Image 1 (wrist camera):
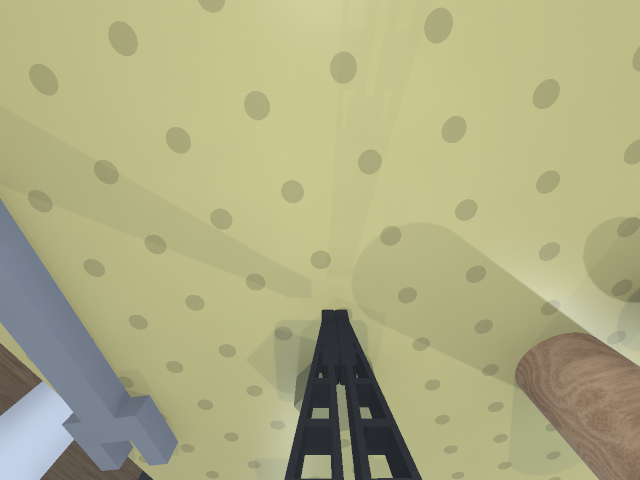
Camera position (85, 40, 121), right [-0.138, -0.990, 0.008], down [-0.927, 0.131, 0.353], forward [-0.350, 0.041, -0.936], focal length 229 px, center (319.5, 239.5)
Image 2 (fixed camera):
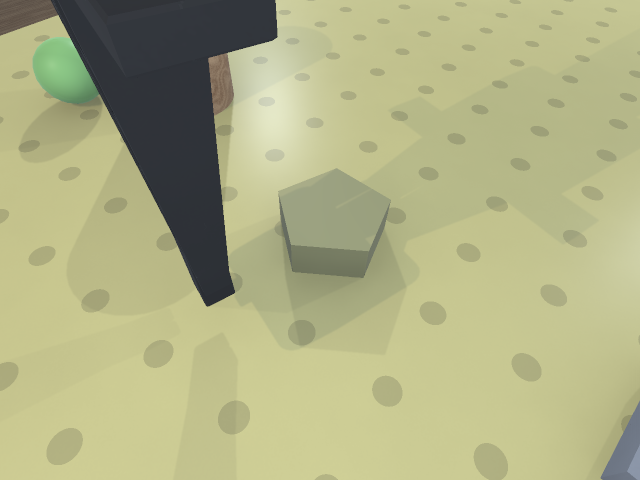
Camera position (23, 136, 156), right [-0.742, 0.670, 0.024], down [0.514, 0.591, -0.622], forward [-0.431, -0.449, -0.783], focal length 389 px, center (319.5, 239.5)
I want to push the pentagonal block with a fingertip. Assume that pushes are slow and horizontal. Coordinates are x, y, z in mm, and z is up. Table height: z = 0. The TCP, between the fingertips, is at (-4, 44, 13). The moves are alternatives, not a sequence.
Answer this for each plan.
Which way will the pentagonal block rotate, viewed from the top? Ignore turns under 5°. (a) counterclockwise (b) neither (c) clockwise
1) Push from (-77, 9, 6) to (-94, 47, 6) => c
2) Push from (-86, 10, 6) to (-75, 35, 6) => b
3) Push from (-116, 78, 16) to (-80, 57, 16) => b
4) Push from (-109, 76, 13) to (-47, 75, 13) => c
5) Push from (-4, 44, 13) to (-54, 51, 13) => a
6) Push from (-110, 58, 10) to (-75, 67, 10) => c
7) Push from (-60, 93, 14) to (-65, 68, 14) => b
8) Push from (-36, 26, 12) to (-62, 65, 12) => a
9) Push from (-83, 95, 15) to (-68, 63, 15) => c
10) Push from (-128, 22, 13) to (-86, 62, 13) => c
